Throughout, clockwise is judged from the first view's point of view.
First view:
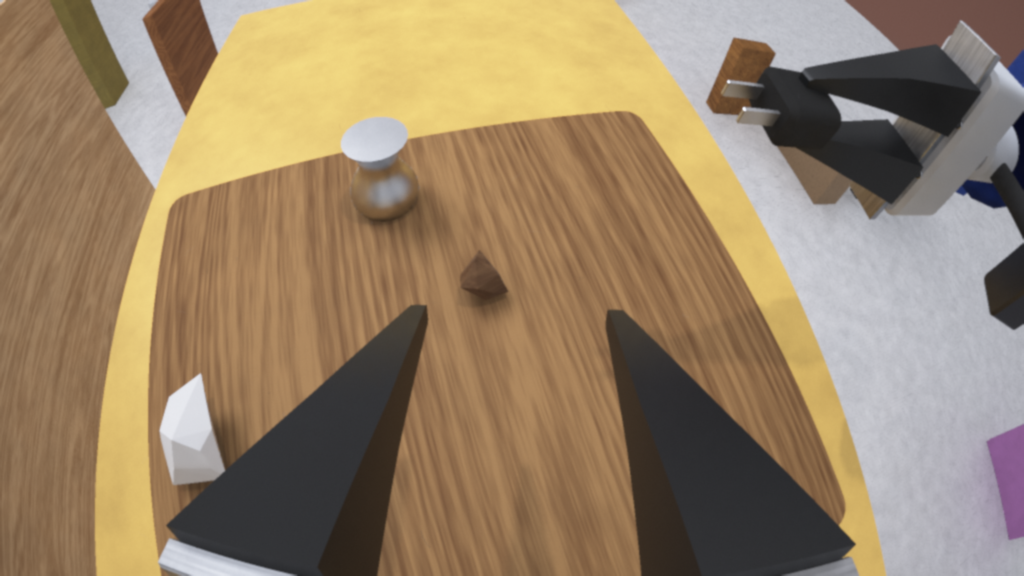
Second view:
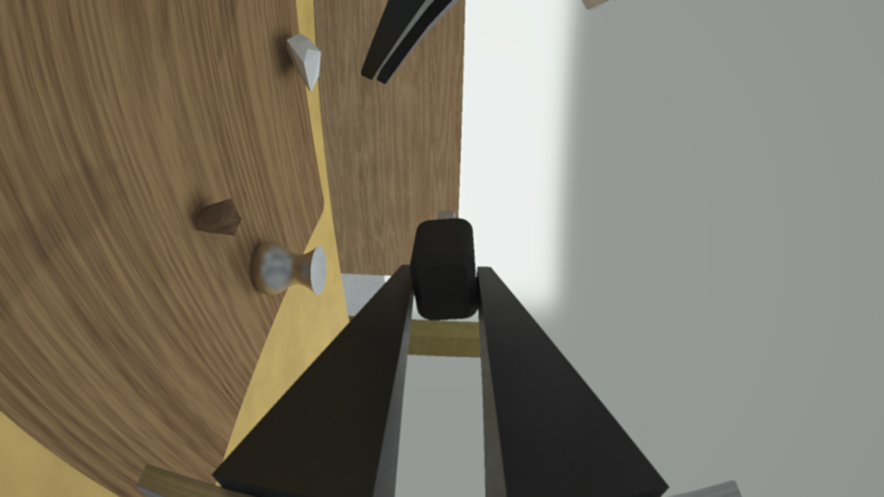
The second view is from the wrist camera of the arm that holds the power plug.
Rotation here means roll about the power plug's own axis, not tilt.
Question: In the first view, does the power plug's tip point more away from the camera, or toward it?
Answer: toward
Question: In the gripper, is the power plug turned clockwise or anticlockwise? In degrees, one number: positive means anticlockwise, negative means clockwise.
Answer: -7
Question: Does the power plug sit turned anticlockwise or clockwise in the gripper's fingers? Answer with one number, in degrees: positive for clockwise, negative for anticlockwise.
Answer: 7
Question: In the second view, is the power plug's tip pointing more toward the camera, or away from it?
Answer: away
